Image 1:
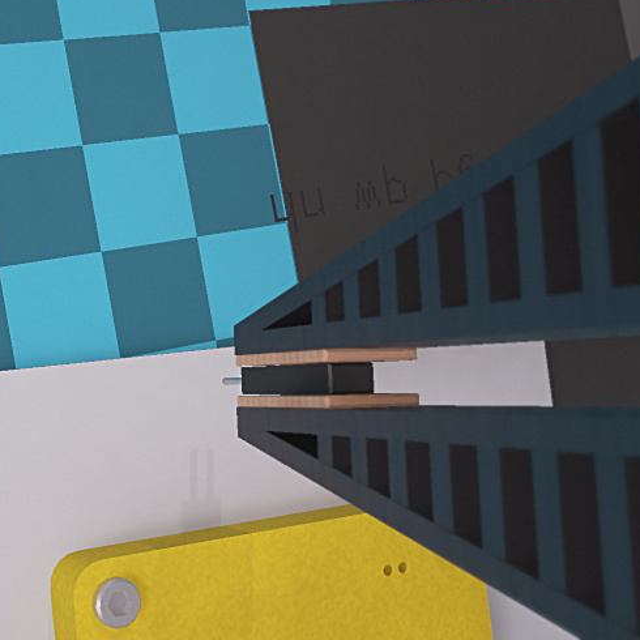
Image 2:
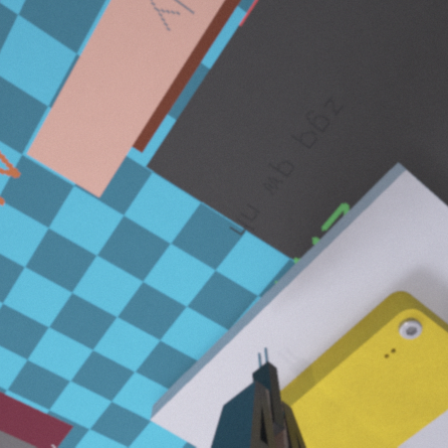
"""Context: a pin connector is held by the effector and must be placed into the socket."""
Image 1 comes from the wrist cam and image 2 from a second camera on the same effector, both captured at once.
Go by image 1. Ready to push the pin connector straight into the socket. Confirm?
Not yet. Turn the pin connector 5° counterclockwise, as seen from its back end. Shift the pin connector 23 mm toward the bottom of the picture and 29 mm to the far side. Then slide it straight in.
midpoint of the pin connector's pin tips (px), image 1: (233, 381)
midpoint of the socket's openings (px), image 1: (396, 569)
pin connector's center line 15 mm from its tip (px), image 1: (291, 379)
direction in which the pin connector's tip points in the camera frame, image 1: [-0.37, 0.11, 0.92]
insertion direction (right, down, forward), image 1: [-0.37, 0.11, 0.92]
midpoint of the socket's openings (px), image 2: (390, 353)
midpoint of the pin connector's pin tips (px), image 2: (262, 351)
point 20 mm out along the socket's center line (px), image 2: (415, 407)
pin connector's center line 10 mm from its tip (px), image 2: (265, 376)
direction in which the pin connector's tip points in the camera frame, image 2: [0.00, -0.40, 0.92]
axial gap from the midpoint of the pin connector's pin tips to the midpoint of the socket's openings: 0 mm
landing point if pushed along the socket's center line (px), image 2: (262, 351)
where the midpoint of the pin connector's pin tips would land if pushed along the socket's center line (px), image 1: (233, 381)
